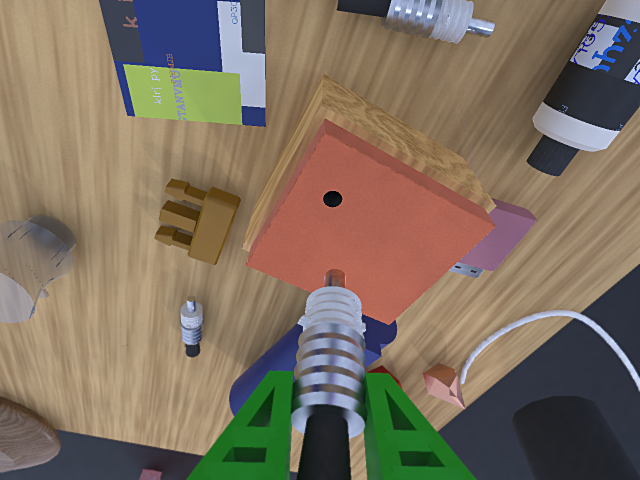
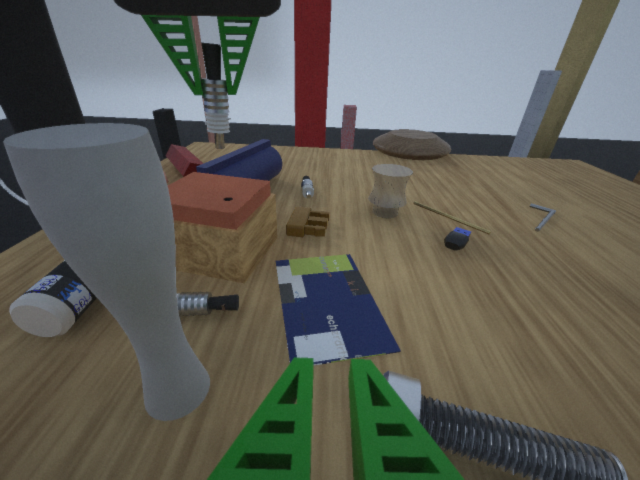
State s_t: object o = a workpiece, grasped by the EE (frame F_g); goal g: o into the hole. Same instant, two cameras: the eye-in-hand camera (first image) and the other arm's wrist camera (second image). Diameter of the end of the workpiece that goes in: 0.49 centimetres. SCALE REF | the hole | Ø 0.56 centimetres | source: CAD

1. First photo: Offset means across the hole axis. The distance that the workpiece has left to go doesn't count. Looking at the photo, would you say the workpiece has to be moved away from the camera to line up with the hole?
No

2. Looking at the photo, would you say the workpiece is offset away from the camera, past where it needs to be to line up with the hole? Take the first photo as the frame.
Yes

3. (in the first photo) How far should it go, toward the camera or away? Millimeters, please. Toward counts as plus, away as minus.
+3.2 mm

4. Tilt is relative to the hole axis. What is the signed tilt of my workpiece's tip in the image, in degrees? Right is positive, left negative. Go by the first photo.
2.9°

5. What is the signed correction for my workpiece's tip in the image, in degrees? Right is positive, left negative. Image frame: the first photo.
-2.9°

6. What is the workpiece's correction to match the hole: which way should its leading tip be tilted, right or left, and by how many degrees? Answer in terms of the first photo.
Left, 2.9 degrees
